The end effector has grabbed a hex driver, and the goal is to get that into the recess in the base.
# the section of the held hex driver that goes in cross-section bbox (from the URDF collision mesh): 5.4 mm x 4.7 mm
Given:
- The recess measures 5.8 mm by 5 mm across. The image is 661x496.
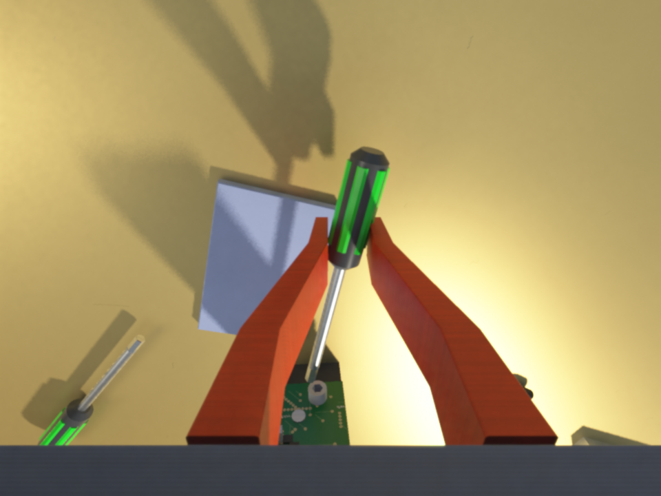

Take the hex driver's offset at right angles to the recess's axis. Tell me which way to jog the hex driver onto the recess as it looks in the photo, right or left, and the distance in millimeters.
Right, 3.8 millimeters
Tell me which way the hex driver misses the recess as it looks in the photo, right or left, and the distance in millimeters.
Left, 3.8 millimeters
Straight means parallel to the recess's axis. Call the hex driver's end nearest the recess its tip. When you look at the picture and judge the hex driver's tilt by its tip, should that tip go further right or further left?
The tip should go further right.
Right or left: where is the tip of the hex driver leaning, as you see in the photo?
left
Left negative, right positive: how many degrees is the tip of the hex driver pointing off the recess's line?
-12°
